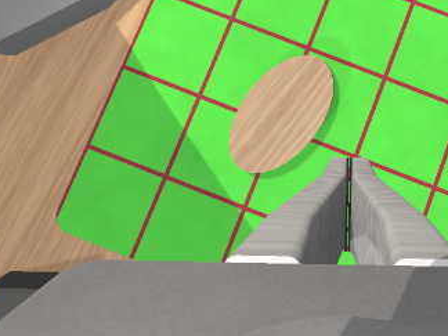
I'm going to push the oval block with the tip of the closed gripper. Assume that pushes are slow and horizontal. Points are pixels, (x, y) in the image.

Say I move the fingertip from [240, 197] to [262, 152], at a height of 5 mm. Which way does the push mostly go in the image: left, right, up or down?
up

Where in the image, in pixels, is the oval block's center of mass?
[283, 112]

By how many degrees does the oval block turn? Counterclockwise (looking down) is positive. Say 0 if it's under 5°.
0
